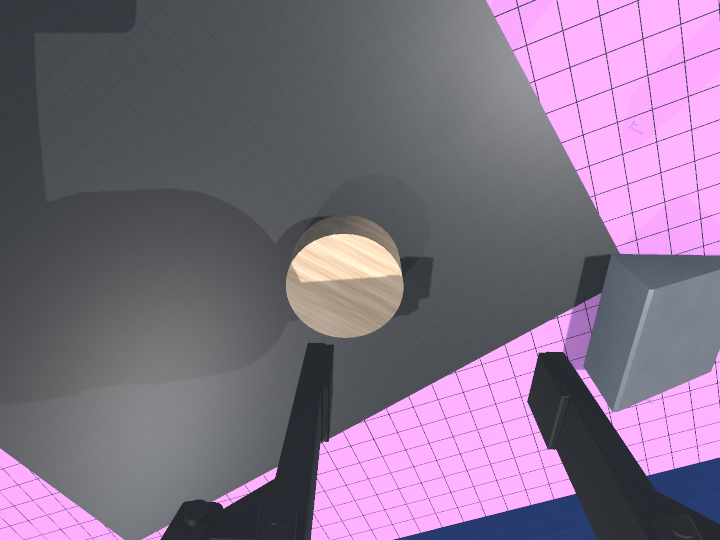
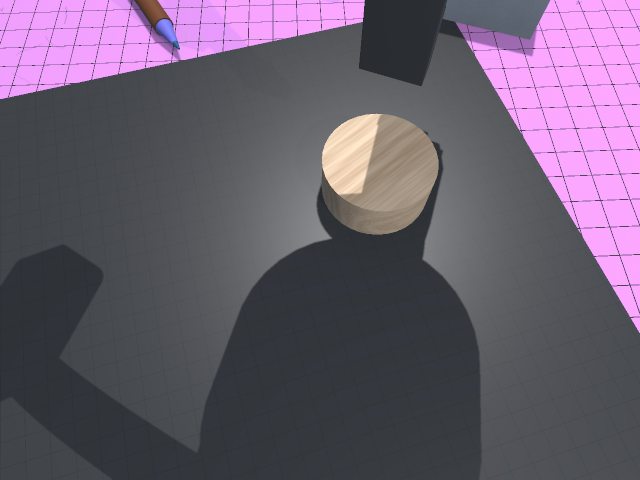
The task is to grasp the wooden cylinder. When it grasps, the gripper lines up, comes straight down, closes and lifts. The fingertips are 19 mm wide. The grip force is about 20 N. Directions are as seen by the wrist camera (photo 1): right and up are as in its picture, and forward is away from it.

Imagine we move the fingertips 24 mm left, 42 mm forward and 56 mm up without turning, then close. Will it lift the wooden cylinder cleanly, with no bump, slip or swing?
No
